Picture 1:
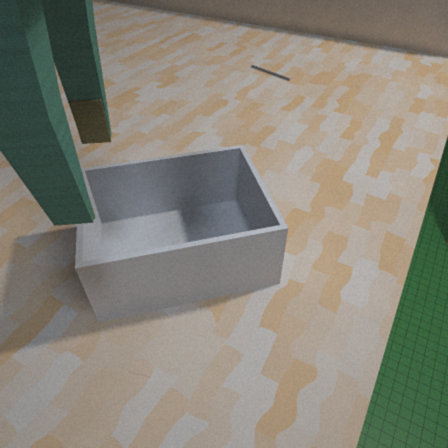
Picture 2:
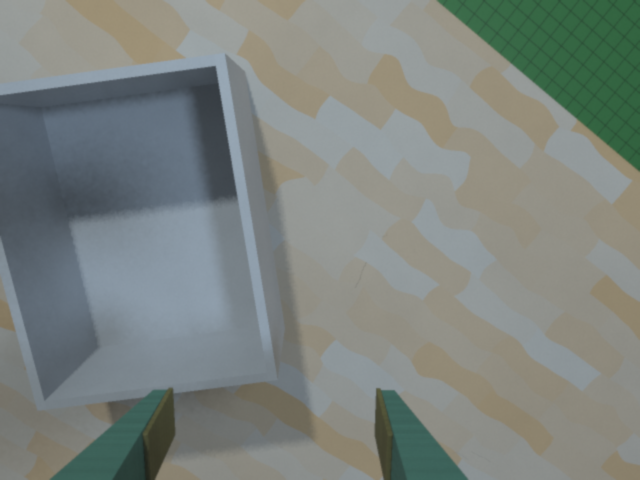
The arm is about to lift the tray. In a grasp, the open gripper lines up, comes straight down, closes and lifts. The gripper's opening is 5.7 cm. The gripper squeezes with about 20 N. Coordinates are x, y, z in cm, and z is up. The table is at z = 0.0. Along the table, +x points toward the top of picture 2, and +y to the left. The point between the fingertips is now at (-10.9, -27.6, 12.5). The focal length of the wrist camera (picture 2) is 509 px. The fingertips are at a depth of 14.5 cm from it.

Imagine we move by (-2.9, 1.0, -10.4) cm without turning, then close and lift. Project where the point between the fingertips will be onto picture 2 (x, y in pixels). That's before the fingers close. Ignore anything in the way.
(271, 352)

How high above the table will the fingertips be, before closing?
2.2 cm

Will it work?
No.

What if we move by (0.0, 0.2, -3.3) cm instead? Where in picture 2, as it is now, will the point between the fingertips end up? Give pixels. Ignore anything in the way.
(277, 360)

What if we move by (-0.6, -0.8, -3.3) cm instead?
(305, 377)

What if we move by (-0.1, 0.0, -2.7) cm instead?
(280, 370)

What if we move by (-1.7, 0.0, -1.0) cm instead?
(278, 445)
